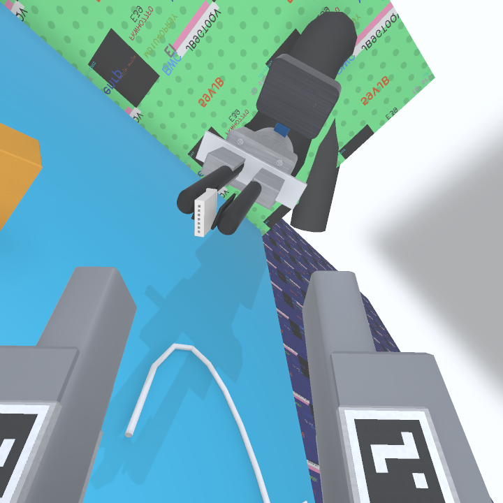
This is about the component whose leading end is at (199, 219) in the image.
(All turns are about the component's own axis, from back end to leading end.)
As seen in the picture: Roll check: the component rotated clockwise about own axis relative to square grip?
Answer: no
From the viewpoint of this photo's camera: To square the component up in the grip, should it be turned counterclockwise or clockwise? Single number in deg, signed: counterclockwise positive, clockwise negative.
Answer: -21
